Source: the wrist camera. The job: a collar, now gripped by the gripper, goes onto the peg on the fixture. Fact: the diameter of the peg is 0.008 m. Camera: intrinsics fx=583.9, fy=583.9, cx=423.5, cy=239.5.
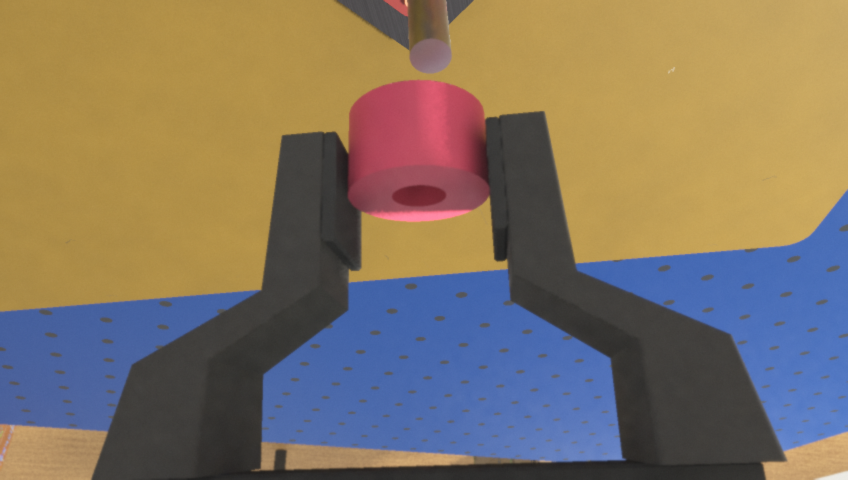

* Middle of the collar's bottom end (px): [416, 118]
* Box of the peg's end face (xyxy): [409, 38, 451, 73]
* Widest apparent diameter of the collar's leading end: 135 px
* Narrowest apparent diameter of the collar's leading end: 70 px
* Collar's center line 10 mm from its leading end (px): [418, 168]
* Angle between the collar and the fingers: 0 degrees
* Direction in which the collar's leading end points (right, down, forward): [-0.03, -0.95, 0.32]
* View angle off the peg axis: 38 degrees
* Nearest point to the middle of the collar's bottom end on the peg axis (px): [434, 103]
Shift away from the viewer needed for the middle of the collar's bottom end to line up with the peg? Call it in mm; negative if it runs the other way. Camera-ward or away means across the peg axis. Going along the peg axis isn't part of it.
-3.1
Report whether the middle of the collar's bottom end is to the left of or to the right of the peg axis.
Left
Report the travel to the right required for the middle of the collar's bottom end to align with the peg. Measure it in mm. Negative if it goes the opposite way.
3.3
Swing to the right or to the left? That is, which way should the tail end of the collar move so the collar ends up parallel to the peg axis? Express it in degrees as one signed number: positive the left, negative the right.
-1
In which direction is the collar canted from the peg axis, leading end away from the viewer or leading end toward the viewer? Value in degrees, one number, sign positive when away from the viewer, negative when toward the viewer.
-15
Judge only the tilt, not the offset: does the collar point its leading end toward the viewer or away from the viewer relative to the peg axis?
Toward
